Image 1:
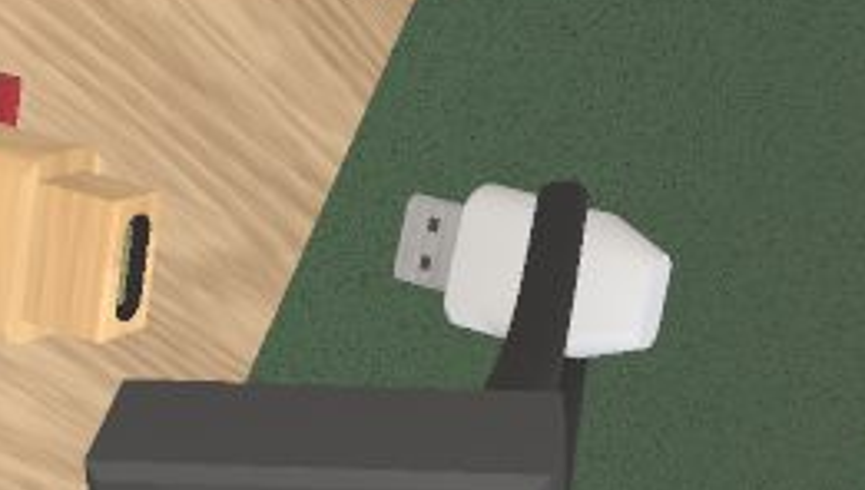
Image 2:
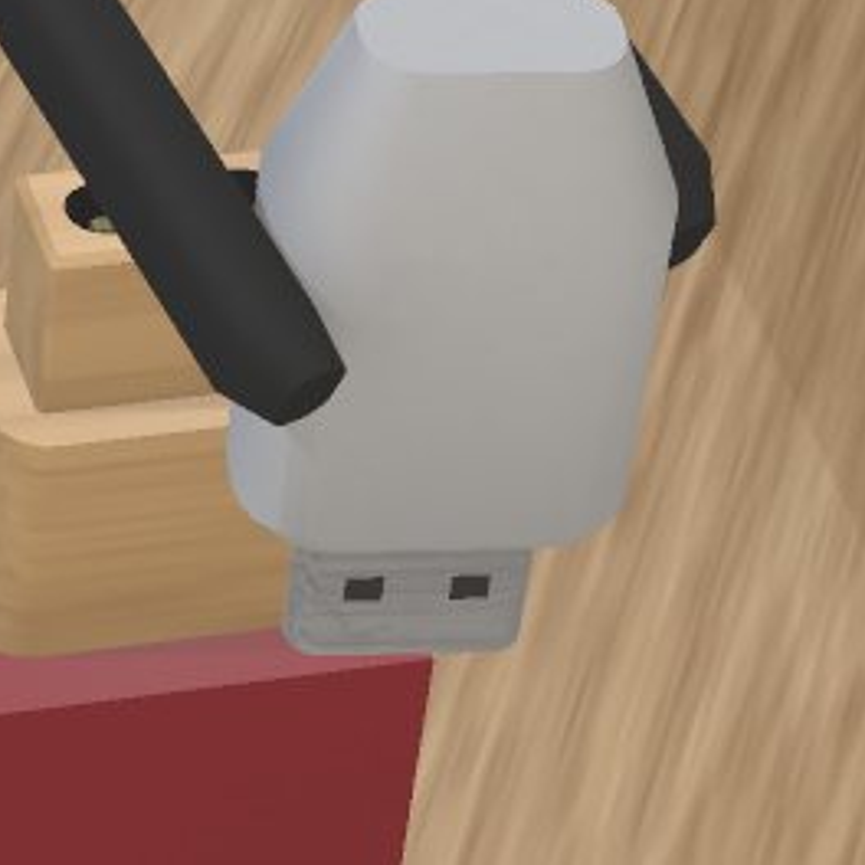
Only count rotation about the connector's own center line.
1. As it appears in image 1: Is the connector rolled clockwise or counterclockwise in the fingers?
Clockwise
